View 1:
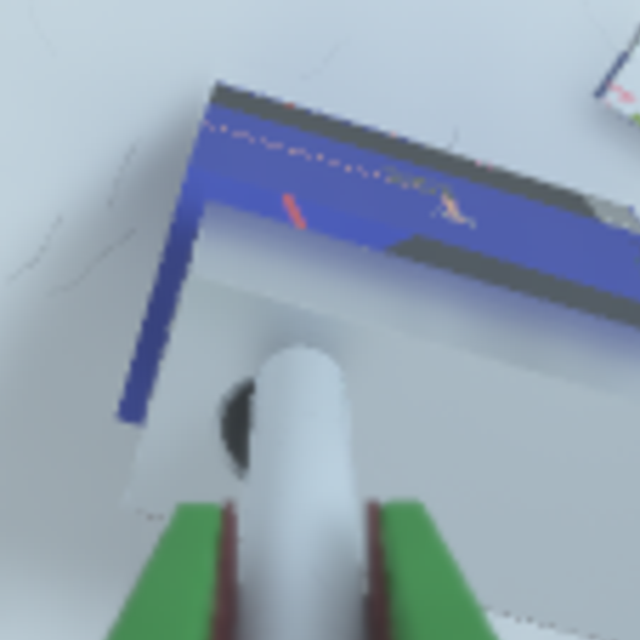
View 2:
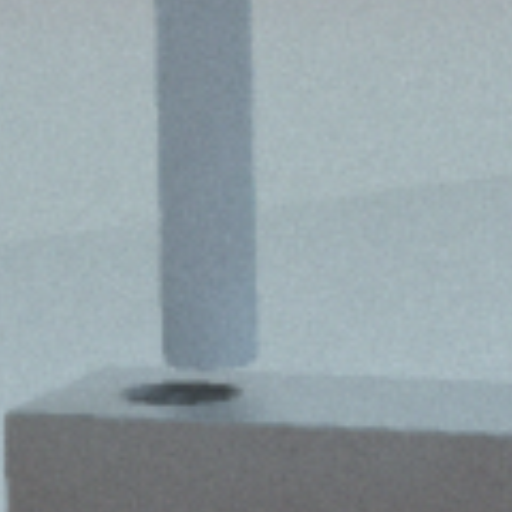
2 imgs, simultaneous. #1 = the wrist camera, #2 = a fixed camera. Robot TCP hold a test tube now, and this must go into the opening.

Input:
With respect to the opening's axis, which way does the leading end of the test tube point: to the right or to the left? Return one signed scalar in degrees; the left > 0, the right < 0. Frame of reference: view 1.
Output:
0
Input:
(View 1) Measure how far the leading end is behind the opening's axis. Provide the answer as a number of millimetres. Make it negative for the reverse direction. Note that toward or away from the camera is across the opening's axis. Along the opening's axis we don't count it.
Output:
-6.1
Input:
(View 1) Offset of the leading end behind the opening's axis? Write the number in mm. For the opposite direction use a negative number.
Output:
-6.1
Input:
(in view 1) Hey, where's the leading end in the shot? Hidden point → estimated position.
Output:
[299, 388]
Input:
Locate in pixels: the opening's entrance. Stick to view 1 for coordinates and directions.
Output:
[272, 431]
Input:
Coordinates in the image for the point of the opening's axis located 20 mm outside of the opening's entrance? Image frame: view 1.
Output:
[270, 487]
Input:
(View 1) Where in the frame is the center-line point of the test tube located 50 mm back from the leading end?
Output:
[300, 543]
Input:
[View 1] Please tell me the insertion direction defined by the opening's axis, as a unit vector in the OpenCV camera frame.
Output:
[0.00, -0.23, 0.97]
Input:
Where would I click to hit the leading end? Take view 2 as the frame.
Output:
[210, 362]
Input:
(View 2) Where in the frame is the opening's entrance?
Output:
[178, 393]
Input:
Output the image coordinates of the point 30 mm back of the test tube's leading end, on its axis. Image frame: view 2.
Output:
[205, 98]
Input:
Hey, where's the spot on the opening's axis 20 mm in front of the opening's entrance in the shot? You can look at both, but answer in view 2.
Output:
[174, 215]
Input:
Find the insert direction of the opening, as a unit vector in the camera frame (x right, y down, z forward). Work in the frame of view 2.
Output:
[0.02, 0.99, 0.11]
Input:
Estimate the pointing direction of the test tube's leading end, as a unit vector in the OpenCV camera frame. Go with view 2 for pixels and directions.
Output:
[0.02, 0.99, 0.11]
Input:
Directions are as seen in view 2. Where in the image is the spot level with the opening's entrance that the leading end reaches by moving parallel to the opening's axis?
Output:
[210, 383]
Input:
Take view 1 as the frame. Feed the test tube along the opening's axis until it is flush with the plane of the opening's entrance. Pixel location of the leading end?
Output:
[299, 383]
